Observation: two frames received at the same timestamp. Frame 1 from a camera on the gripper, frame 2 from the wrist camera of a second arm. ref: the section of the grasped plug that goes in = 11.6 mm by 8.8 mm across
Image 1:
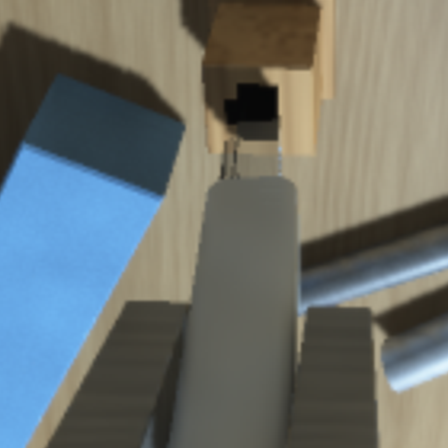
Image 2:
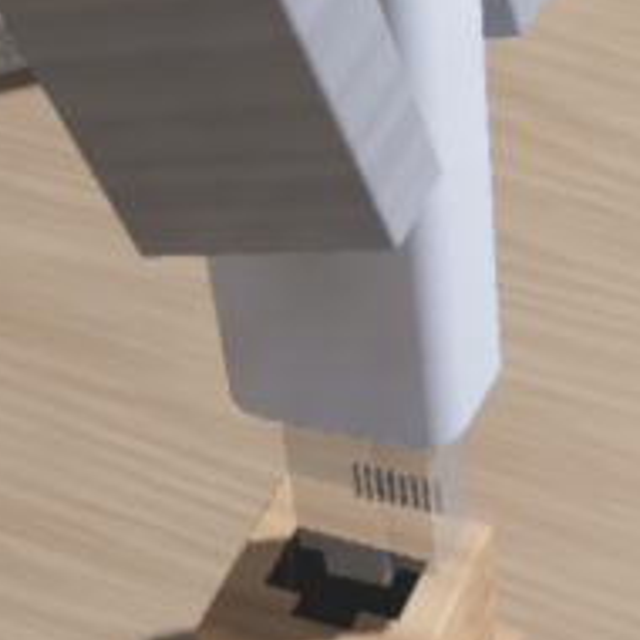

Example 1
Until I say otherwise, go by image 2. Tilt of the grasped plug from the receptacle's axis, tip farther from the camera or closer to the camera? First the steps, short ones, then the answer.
Tip at (384, 536)
20 mm back along its center line: (359, 327)
If it were straight, that would be at (366, 348)
The difference has a component of 22.2 px farther from the camera
At about 9.68 px/mm, that's 22.2 / 9.68 = 2.3 mm
Its back end leans asin(2.3 / 20) = 7° that way, so its tip points closer to the camera
Answer: Closer
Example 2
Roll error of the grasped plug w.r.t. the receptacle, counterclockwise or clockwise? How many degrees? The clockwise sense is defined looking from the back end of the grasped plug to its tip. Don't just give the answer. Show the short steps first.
Across its tip, its midline runs from (317, 521) to (452, 551)
Matched to the receptacle, that would run from (317, 521) to (452, 551)
So it's rolled about 0°
Answer: 0°
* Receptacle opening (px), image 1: (258, 112)
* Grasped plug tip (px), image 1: (260, 150)
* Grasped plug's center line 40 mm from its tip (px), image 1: (239, 394)
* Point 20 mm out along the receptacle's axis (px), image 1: (236, 215)
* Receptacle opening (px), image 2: (346, 573)
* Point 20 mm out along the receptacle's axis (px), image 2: (325, 394)
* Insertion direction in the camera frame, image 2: [0.00, 0.58, 0.82]
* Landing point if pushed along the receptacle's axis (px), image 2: (387, 575)
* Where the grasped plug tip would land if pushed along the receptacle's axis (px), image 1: (264, 128)
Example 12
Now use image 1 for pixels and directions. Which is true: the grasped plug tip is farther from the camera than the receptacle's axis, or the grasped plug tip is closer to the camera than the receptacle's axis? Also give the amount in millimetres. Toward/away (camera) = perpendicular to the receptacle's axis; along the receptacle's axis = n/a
Farther, 3.0 mm
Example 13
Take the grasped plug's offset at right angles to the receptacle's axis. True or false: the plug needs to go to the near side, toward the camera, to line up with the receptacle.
True
